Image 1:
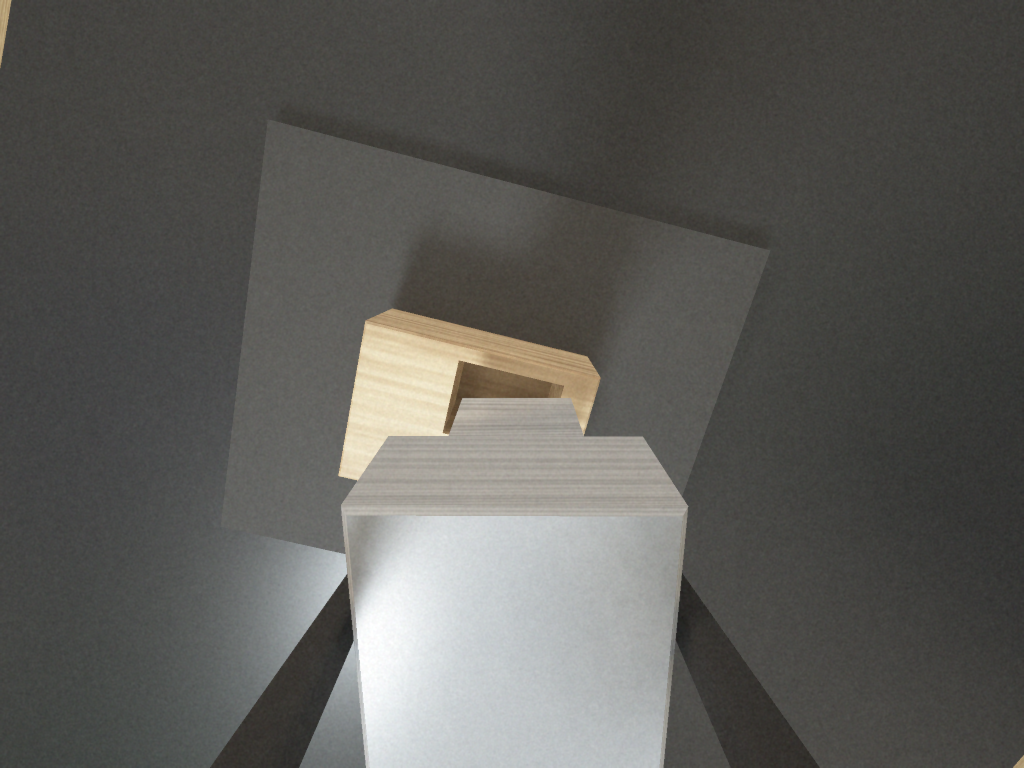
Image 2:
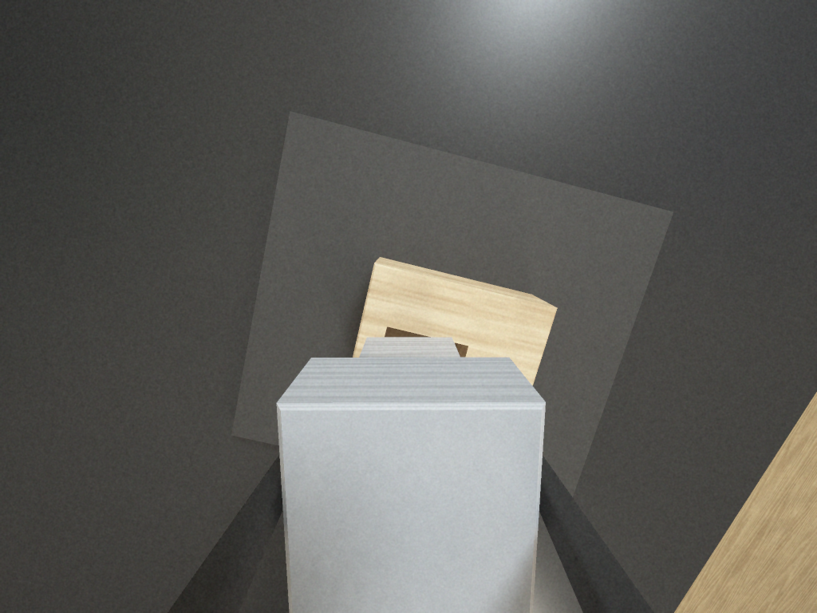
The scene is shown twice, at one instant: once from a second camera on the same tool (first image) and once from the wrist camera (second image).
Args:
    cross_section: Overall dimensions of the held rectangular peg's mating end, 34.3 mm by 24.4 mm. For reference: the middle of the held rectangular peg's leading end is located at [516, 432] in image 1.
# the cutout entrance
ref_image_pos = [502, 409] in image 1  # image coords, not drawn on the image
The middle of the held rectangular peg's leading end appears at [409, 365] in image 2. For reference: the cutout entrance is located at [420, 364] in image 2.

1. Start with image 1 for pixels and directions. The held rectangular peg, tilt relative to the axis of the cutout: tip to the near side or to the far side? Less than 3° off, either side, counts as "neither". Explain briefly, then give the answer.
Tip at [516, 432]
50 mm back along its center line: [515, 508]
If it were straight, that would be at [515, 507]
The difference has a component of 1.8 px to the far side
At about 3.93 px/mm, that's 1.8 / 3.93 = 0.5 mm
Its rear end leans asin(0.5 / 50) = 1° that way, so its tip points to the near side
Answer: neither
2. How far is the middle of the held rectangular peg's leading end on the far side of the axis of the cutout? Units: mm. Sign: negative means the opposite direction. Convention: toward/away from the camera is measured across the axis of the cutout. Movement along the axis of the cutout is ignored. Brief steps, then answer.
Image 1: tip at [516, 432], cutout at [502, 409]
Image 2: tip at [409, 365], cutout at [420, 364]
Let g be the gap along the axis, d the offset away from image 1's camera, and s the offset to the right in image 1
s ≈ 5.2 mm
In image 1 it looks 6.9 mm out along the axis: 0.3 g + 0.95 d - 0.05 s = 6.9
In image 2 it looks -0.4 mm out along the axis: 0.33 g - 0.93 d - 0.16 s = -0.4
Solving: g = 11.9 mm, d = 3.8 mm
Answer: 3.8
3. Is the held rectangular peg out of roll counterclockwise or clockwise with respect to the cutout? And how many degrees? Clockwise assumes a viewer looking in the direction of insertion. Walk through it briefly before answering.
Across its tip, its midline runs from [467, 432] to [565, 432]
Matched to the cutout, that would run from [468, 421] to [564, 443]
So it's rolled about 14° counterclockwise
Answer: 14° counterclockwise
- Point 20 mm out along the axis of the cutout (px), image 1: [500, 429]
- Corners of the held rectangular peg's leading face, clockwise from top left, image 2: [370, 339], [448, 339], [447, 390], [371, 390]
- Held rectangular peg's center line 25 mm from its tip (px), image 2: [409, 387]
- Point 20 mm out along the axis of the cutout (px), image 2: [422, 381]
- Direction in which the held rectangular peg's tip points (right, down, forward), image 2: [-0.01, -0.17, 0.98]
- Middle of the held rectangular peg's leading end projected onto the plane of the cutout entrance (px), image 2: [409, 356]
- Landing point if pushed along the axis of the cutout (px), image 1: [516, 420]
